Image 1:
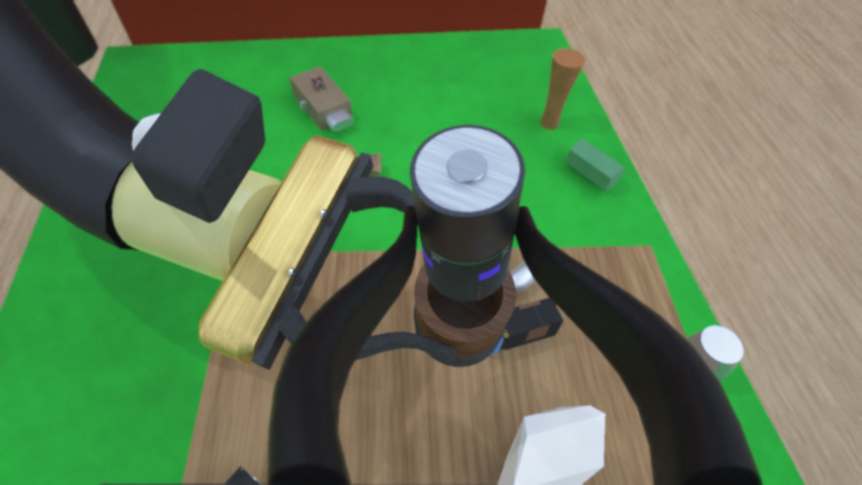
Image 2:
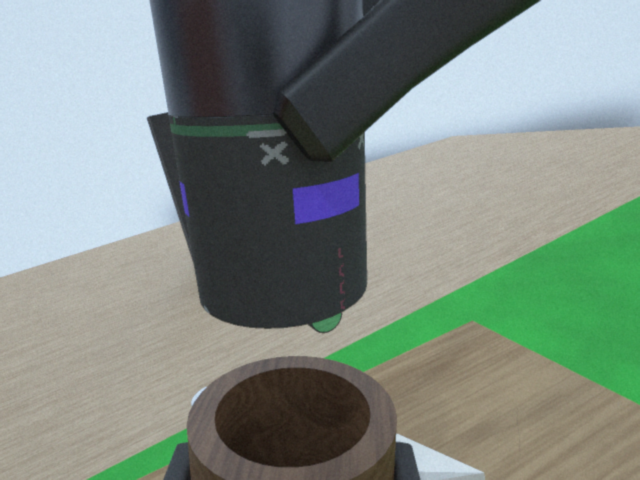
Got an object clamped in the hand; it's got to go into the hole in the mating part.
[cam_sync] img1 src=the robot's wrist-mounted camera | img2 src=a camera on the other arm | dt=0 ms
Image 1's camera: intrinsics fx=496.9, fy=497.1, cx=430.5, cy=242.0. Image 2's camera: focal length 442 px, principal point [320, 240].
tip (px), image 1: [466, 262]
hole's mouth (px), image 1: [465, 291]
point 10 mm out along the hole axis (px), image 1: [466, 284]
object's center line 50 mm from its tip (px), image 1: [466, 189]
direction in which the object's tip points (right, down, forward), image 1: [0.06, 0.48, 0.88]
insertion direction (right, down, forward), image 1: [0.00, 0.40, 0.92]
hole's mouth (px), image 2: [293, 409]
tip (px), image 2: [284, 285]
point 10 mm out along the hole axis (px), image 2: [292, 369]
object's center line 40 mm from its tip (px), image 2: [264, 71]
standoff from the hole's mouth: 30.0 mm
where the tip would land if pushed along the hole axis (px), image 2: [286, 414]
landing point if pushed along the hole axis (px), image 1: [462, 286]
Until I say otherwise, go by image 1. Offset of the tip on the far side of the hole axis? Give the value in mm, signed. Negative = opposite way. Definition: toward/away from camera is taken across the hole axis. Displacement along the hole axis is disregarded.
+1.7
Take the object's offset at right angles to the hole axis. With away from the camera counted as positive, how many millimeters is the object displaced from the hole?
1.7 mm
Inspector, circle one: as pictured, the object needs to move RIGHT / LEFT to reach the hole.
Right
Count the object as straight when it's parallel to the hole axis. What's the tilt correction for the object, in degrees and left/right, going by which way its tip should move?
4° left
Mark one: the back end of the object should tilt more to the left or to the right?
right
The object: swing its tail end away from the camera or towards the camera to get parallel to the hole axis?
towards
